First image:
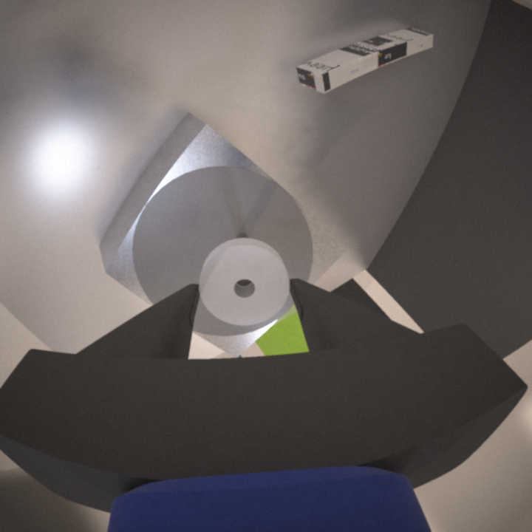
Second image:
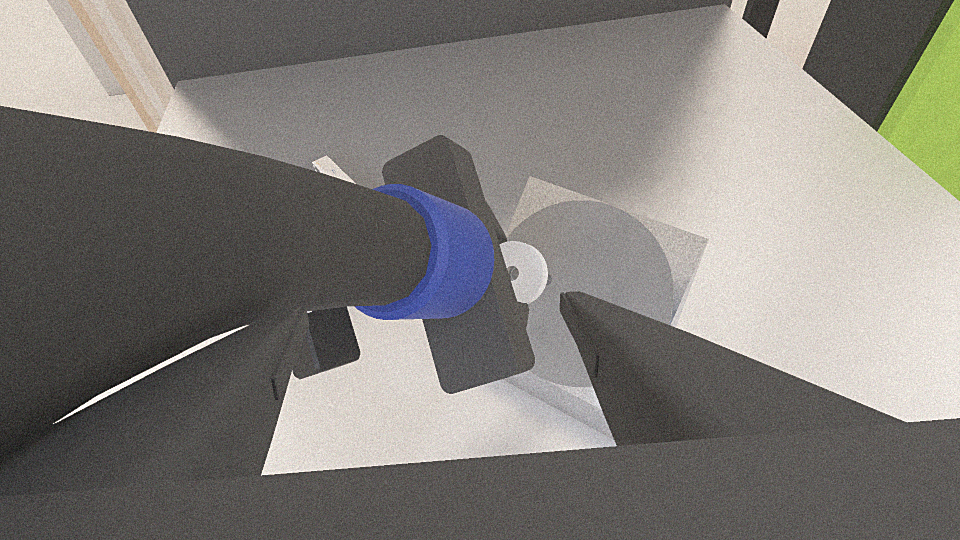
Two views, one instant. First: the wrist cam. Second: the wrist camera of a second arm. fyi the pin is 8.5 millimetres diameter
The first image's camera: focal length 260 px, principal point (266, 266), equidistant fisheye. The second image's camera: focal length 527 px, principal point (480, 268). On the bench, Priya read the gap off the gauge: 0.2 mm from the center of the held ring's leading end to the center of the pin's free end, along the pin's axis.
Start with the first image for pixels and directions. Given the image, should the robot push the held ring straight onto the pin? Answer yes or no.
Yes. It's lined up and straight, so guide it straight on.
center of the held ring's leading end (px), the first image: (243, 278)
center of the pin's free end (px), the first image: (243, 278)
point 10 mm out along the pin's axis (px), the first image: (244, 288)
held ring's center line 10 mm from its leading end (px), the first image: (244, 288)
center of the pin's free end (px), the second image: (517, 274)
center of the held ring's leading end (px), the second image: (517, 274)
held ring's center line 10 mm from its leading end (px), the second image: (511, 273)
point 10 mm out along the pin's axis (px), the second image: (512, 273)
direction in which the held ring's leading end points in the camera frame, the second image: [0.41, 0.07, 0.91]
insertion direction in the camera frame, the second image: [0.41, 0.07, 0.91]
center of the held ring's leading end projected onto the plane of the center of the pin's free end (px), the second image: (517, 274)
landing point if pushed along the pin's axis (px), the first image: (243, 278)
